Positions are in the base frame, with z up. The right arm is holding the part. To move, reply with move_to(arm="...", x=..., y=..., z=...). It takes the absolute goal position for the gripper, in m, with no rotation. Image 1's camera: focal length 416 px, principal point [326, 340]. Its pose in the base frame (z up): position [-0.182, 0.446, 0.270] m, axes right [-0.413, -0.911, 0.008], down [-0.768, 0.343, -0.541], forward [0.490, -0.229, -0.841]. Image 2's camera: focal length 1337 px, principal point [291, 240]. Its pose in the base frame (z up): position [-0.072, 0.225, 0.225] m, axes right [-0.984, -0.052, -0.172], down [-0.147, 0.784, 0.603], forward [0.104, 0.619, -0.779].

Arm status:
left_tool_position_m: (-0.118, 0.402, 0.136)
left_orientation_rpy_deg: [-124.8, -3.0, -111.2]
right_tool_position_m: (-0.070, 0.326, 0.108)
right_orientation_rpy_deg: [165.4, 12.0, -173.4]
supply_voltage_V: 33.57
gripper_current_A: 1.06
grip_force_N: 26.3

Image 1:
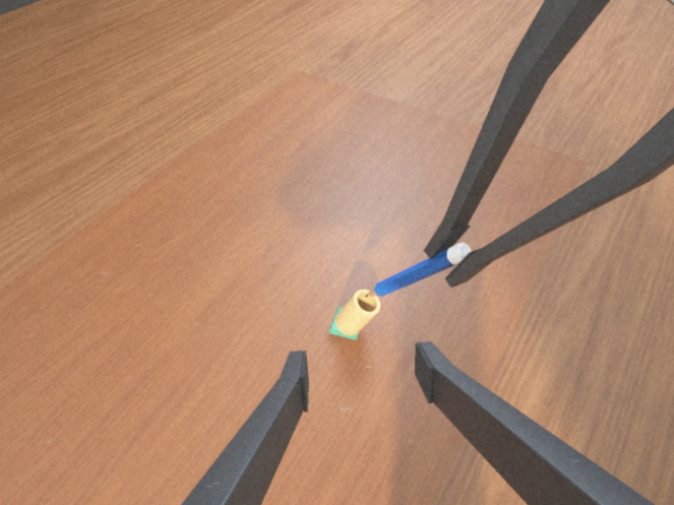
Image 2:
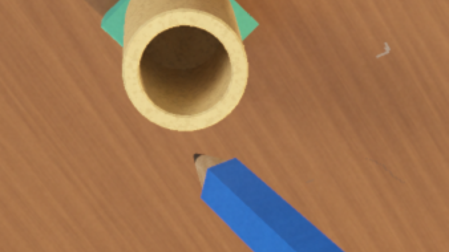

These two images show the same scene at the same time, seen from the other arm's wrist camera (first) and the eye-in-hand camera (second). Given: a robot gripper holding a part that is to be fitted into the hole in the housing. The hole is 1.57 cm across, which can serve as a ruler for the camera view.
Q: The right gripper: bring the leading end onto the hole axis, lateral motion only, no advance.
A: move_to(arm="right", x=-0.068, y=0.316, z=0.106)
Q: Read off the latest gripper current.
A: 1.06 A
